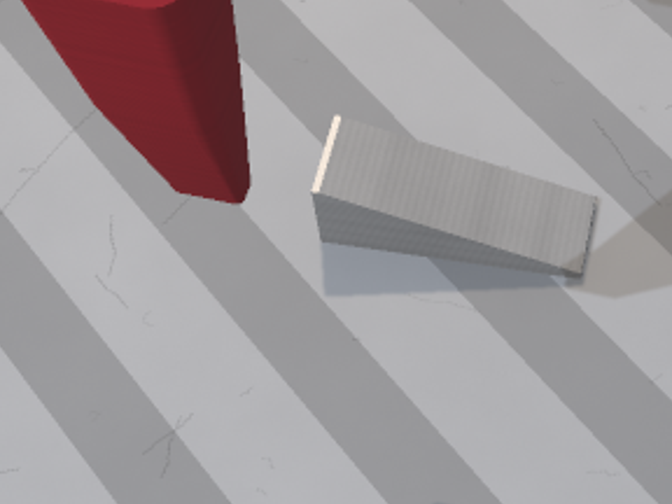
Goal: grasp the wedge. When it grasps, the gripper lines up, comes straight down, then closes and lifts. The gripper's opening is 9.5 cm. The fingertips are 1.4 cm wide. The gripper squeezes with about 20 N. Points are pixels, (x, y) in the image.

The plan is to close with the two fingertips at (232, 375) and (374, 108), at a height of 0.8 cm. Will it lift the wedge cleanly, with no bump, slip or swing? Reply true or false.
false
